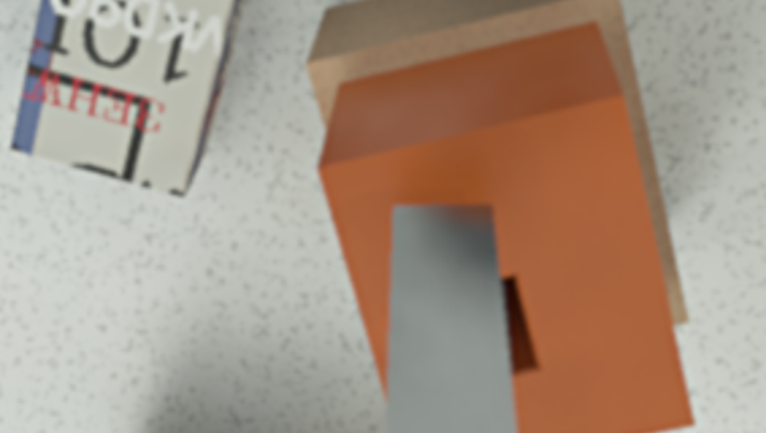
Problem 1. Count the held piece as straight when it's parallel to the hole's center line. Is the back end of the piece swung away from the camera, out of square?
Yes

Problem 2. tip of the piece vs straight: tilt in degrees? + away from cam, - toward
-4.5°

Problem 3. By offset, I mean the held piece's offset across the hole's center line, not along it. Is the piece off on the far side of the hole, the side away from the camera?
No

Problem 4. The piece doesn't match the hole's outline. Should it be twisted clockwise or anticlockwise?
anticlockwise

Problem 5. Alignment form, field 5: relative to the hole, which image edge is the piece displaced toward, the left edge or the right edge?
Left edge

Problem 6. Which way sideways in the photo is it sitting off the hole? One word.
left

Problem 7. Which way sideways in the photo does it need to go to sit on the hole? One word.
right
